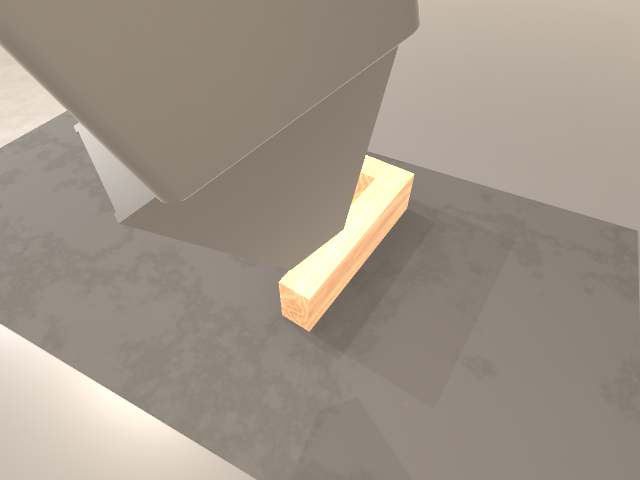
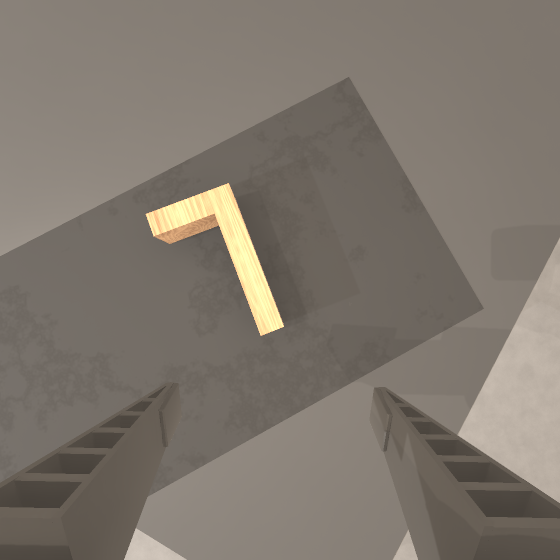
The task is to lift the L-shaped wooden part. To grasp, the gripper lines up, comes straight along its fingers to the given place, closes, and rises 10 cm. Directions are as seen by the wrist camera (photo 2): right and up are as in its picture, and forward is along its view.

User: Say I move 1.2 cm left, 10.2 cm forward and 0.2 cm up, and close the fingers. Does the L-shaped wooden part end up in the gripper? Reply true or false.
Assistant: false

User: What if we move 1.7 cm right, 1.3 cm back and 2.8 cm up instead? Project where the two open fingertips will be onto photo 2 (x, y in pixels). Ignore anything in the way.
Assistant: (217, 332) and (433, 337)

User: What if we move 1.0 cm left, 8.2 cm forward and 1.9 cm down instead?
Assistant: (209, 374) and (315, 376)
